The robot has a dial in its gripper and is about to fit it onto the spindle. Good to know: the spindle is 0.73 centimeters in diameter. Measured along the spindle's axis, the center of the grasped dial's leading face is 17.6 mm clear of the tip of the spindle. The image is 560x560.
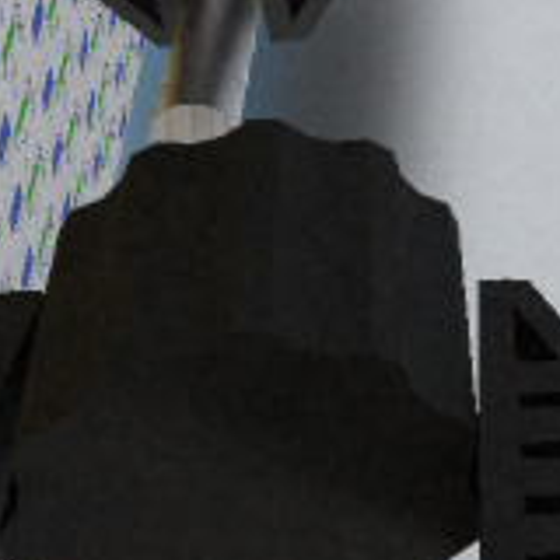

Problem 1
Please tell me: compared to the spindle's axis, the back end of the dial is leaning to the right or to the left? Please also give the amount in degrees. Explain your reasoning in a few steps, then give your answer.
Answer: Leading end at (260, 285)
10 mm back along its center line: (253, 400)
If it were straight, that would be at (243, 400)
The difference has a component of 10.2 px to the right
At about 14.68 px/mm, that's 10.2 / 14.68 = 0.7 mm
Its back end leans asin(0.7 / 10) = 4° that way, so its leading end points to the left
=> 4° right

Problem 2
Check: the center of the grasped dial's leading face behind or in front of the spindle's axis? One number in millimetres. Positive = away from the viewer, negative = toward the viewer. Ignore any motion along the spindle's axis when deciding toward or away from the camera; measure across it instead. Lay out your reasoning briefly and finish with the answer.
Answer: Leading end at (260, 285), spindle at (192, 138)
Gap along the axis ≈ 17.6 mm
Pushed straight on, it lands at (284, 120)
Its miss has a component of 31.2 px toward the viewer
Scale that way ≈ 9.45 px/mm
Offset = 31.2 / 9.45 = 3.3 mm
=> -3.3

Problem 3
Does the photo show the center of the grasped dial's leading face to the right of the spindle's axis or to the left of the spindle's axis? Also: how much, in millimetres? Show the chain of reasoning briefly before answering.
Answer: Leading end at (260, 285), spindle at (192, 138)
Gap along the axis ≈ 17.6 mm
Pushed straight on, it lands at (284, 120)
Its miss has a component of 87.4 px to the right
Scale that way ≈ 11.9 px/mm
Offset = 87.4 / 11.9 = 7.3 mm
=> 7.3 mm right

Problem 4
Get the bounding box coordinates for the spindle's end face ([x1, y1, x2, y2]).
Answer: [148, 104, 235, 172]

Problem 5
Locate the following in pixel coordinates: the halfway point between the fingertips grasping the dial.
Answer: (263, 321)

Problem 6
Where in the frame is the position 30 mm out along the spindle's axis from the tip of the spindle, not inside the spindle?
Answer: (122, 453)
